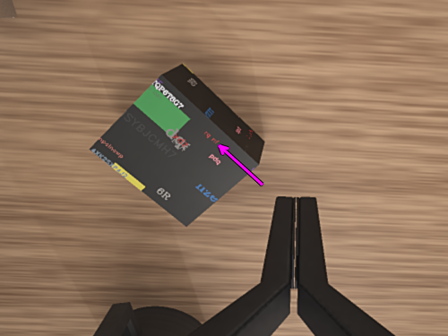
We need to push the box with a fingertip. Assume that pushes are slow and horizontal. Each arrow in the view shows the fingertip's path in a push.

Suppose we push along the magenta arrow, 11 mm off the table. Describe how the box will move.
It slides, and turns counterclockwise by about 15° (seen from above).
